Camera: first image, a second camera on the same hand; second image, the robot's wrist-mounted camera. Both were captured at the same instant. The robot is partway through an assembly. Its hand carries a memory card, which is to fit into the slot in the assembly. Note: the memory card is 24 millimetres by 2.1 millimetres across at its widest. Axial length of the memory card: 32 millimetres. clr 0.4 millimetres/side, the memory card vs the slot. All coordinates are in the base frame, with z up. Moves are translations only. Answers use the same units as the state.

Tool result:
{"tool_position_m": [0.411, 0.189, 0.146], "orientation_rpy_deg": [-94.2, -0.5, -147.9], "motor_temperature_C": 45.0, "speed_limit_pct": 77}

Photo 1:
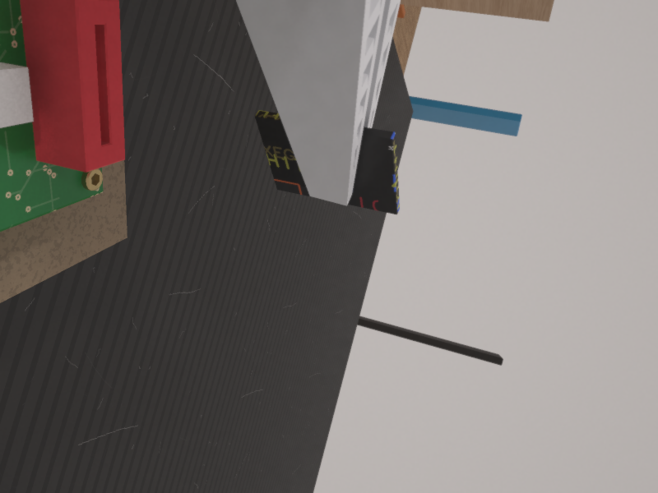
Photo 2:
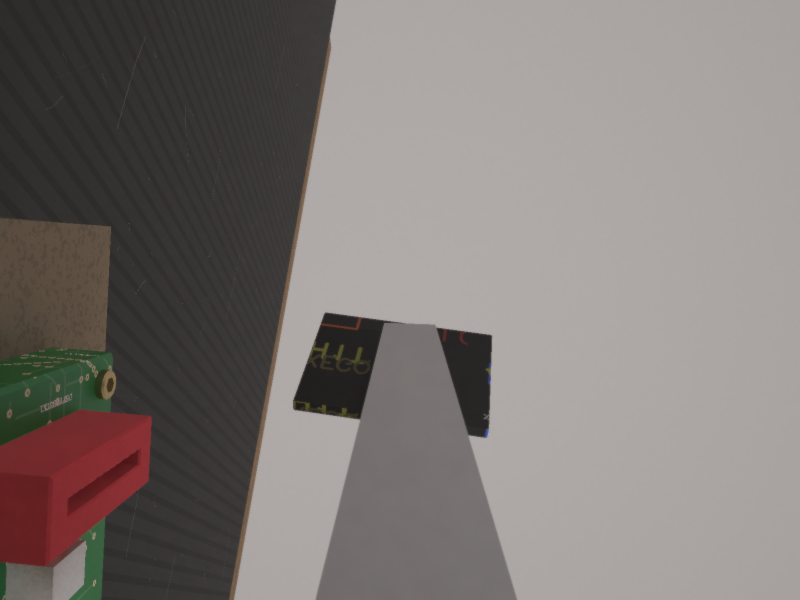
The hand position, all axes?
[0.411, 0.189, 0.146]
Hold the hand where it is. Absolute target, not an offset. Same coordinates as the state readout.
[0.411, 0.189, 0.146]
